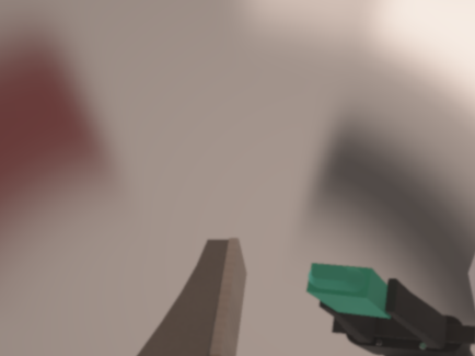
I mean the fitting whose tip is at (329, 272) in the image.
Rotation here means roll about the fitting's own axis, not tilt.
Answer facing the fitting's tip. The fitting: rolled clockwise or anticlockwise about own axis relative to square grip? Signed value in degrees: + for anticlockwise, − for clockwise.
-3
